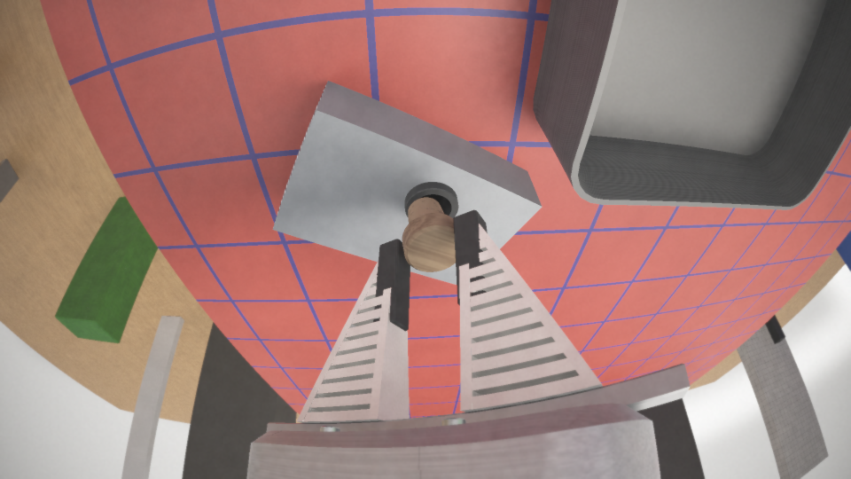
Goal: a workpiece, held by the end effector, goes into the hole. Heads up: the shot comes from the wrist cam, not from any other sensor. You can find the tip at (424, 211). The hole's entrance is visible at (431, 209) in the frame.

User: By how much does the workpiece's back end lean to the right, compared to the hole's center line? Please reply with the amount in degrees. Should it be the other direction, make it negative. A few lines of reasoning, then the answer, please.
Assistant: Tip at (424, 211)
20 mm back along its center line: (433, 244)
If it were straight, that would be at (427, 250)
The difference has a component of 6.3 px to the right
At about 2.87 px/mm, that's 6.3 / 2.87 = 2.2 mm
Its back end leans asin(2.2 / 20) = 6° that way, so its tip points to the left
Answer: 6
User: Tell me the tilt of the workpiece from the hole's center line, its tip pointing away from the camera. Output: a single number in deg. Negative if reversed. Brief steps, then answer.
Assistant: Tip at (424, 211)
20 mm back along its center line: (433, 244)
If it were straight, that would be at (427, 250)
The difference has a component of 5.2 px nearer to the camera
At about 1.88 px/mm, that's 5.2 / 1.88 = 2.8 mm
Its back end leans asin(2.8 / 20) = 8° that way, so its tip points further from the camera
Answer: 8
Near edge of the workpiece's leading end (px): (422, 197)
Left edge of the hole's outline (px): (412, 211)
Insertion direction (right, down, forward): [-0.06, -0.74, 0.67]
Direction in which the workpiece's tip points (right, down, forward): [-0.16, -0.63, 0.76]
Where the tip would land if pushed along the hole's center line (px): (424, 206)
